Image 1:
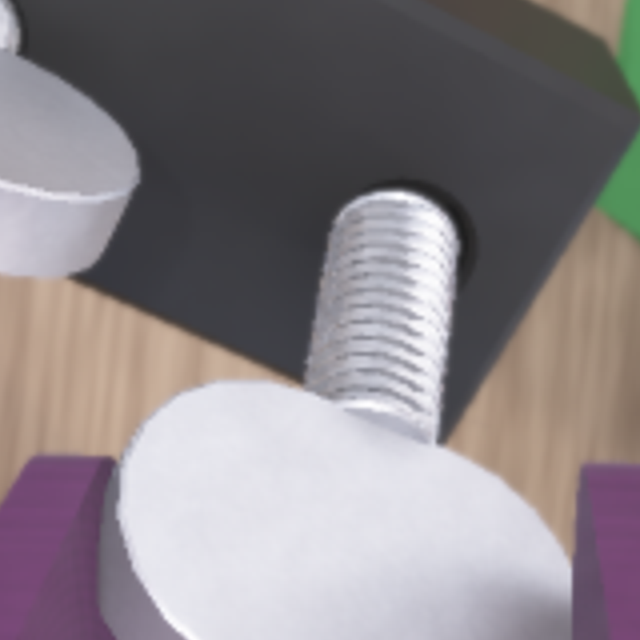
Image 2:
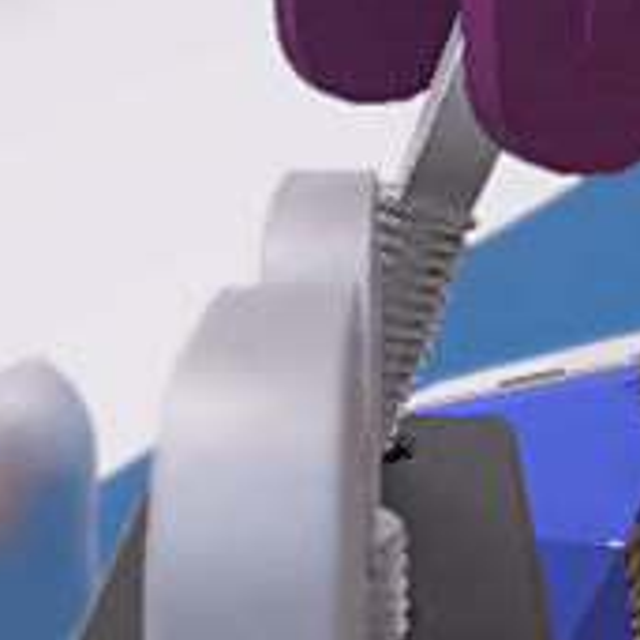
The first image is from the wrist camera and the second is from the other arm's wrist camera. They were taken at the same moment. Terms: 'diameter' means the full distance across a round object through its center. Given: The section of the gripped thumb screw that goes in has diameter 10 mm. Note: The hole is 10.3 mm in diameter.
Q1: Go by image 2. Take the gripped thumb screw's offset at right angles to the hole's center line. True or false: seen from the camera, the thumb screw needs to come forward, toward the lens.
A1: False

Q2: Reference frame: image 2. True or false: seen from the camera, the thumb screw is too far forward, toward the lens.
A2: True

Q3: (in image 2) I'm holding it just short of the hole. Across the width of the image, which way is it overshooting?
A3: To the left.

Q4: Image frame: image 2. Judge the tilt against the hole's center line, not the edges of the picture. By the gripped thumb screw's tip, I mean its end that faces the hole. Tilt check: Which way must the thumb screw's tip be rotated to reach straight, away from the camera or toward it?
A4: The tip must be rotated 2° away from the camera.

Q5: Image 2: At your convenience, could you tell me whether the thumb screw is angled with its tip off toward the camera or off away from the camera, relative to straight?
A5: Toward
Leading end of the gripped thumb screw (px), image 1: (394, 236)
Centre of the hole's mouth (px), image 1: (402, 249)
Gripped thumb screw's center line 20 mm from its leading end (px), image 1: (367, 429)
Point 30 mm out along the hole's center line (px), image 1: (420, 432)
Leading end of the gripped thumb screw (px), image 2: (338, 432)
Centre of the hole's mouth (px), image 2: (354, 446)
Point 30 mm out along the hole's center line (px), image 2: (350, 111)
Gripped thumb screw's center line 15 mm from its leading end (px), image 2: (399, 275)
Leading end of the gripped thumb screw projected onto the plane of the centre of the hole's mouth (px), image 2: (339, 452)
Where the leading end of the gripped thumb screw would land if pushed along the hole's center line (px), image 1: (393, 227)
